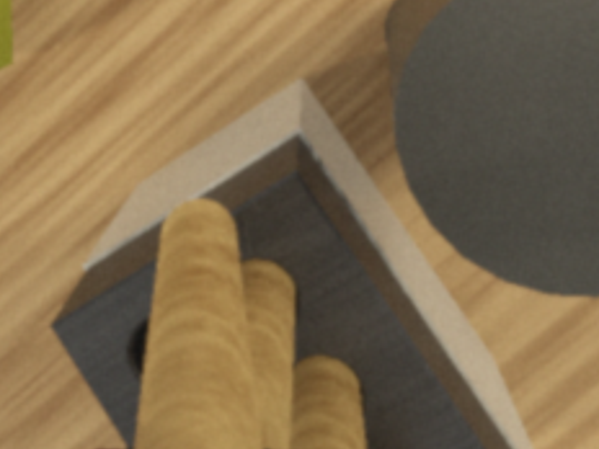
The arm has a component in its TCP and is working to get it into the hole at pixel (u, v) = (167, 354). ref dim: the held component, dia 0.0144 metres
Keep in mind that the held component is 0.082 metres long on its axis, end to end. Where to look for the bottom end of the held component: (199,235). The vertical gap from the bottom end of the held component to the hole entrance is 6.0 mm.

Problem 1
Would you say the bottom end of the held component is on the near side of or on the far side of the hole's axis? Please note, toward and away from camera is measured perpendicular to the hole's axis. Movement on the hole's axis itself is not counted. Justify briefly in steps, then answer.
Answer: Leading end at (199,235), hole at (167,354)
Gap along the axis ≈ 6.0 mm
Pushed straight in, it lands at (203,223)
Its miss has a component of 135.4 px to the near side
Scale that way ≈ 4.77 px/mm
Offset = 135.4 / 4.77 = 28.4 mm
Answer: Near side
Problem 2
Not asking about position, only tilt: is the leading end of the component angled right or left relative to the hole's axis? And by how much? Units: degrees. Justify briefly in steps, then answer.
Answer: Leading end at (199,235)
50 mm back along its center line: (198,392)
If it were straight, that would be at (143,389)
The difference has a component of 53.1 px right
At about 7.93 px/mm, that's 53.1 / 7.93 = 6.7 mm
Its tail end leans asin(6.7 / 50) = 8° that way, so its leading end points left
Answer: Left, 8°
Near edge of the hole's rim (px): (179,320)
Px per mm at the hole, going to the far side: 4.7
